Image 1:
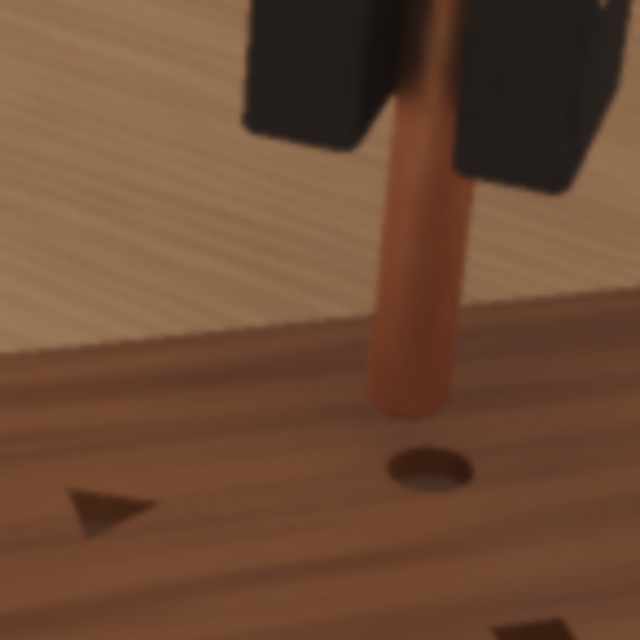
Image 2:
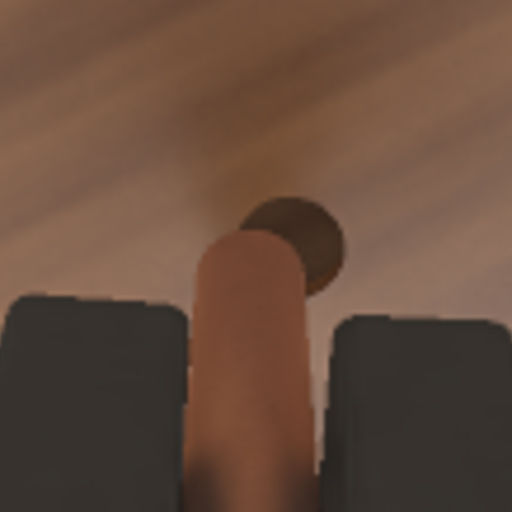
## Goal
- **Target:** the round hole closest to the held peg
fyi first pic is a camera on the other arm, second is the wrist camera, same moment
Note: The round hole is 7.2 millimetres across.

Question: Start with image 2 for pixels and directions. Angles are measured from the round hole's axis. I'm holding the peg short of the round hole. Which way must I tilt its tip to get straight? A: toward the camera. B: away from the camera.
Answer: B
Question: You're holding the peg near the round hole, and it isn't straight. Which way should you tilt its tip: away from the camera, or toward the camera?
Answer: away
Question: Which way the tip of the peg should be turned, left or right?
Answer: It should be turned to the right.
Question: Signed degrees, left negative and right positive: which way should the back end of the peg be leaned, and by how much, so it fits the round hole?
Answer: -3°
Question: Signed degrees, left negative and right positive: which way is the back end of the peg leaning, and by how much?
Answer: +3°
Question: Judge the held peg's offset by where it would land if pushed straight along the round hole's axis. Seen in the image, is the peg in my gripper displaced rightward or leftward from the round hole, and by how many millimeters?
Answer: Leftward, 2.3 mm
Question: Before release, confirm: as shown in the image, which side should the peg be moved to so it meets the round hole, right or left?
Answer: Right
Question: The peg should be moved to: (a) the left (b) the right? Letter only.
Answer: b
